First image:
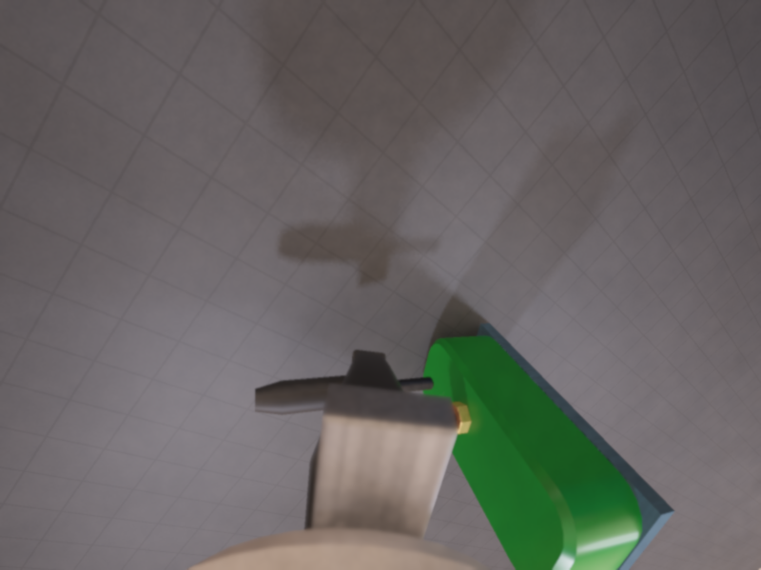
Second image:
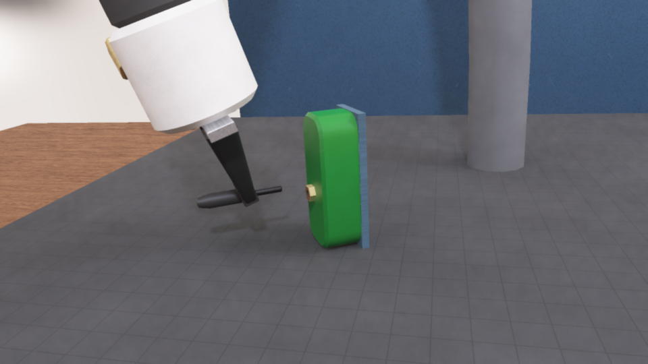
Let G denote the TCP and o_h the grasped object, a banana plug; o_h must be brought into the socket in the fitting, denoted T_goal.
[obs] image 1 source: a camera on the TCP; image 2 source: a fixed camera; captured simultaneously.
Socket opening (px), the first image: x=453, y=418
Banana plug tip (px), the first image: x=431, y=382
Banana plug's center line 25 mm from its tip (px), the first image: x=355, y=390
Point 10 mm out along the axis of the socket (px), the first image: x=427, y=421
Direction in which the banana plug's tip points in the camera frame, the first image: [0.95, -0.01, 0.31]
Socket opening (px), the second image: x=307, y=193
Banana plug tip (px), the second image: x=281, y=188
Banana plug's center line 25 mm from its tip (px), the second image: x=242, y=195
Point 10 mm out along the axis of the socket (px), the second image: x=291, y=196
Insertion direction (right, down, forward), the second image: [0.94, -0.15, 0.29]
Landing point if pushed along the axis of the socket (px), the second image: x=299, y=185
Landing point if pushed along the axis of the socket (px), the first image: x=465, y=379
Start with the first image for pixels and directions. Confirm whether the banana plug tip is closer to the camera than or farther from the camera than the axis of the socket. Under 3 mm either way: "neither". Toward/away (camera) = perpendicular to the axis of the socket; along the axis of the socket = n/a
Closer
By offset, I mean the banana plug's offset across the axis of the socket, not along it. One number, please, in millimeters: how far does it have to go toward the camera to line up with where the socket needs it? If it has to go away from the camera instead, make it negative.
-12.4 mm
